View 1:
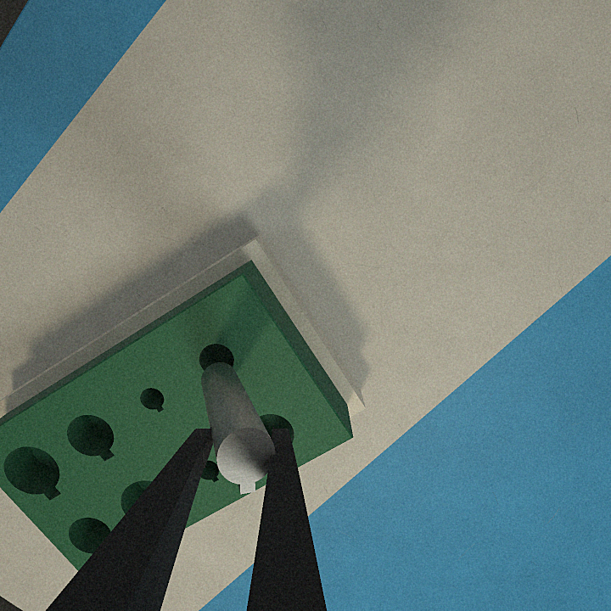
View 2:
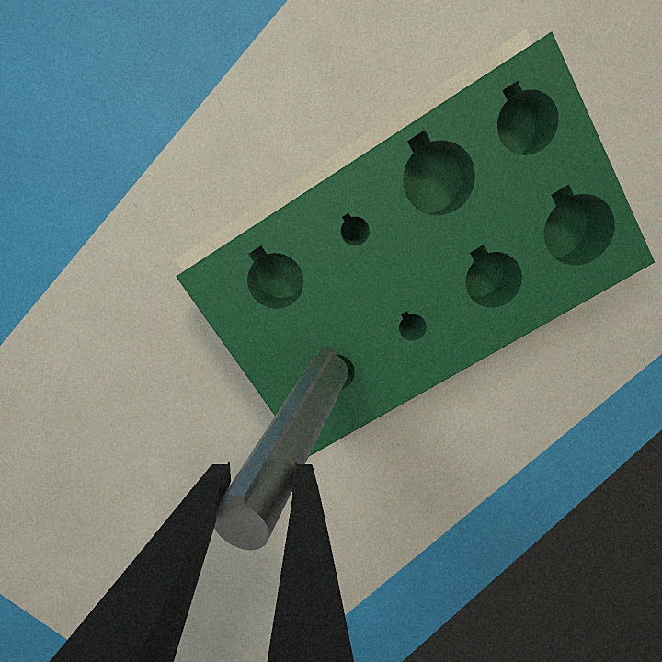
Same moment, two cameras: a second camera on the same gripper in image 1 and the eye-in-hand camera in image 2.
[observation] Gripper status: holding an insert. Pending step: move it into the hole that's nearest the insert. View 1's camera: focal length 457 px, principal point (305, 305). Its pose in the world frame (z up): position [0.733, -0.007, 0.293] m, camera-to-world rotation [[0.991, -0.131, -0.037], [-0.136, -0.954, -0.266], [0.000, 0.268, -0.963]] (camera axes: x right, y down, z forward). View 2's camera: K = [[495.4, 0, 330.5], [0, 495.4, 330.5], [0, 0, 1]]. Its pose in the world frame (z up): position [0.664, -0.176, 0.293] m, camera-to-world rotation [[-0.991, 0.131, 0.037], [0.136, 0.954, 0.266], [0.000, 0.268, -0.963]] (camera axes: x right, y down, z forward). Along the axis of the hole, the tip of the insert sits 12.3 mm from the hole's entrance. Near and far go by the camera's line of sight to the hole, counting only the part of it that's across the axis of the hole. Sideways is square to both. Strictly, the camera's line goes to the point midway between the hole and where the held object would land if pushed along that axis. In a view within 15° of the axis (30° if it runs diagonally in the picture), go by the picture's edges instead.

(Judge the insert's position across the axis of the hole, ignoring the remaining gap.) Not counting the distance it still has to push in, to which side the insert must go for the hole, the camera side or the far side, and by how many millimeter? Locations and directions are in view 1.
To the camera side, 3.8 mm.

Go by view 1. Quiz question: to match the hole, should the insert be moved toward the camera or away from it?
Toward it

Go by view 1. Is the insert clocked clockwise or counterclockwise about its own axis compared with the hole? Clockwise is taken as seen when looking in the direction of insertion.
Clockwise

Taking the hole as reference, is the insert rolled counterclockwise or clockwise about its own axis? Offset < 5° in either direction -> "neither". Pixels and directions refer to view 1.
Clockwise

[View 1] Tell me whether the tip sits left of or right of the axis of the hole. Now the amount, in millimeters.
5.5 mm right

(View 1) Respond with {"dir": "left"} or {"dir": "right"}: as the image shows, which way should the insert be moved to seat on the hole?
{"dir": "left"}

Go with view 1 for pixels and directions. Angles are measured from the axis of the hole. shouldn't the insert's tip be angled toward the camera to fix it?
yes

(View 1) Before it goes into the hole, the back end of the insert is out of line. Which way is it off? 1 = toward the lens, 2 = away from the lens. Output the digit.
1
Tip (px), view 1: (219, 379)
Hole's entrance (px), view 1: (216, 360)
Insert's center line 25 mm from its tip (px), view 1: (224, 393)
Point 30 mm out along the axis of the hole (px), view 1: (204, 384)
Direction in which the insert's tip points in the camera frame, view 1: [-0.27, -0.09, 0.96]
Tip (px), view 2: (328, 370)
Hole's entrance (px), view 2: (335, 372)
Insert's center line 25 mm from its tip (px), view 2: (312, 399)
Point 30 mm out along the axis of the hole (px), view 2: (336, 397)
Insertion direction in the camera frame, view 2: [0.00, -0.27, 0.96]
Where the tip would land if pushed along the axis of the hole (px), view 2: (328, 361)
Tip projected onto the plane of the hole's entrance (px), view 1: (223, 370)

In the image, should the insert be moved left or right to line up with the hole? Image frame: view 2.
Right

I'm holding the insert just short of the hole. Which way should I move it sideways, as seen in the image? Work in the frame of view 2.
Right.

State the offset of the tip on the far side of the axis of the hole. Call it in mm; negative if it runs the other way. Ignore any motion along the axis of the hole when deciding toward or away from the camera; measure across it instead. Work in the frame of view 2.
-5.8

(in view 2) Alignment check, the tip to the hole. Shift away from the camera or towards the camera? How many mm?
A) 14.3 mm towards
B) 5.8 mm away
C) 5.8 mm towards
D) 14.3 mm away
B
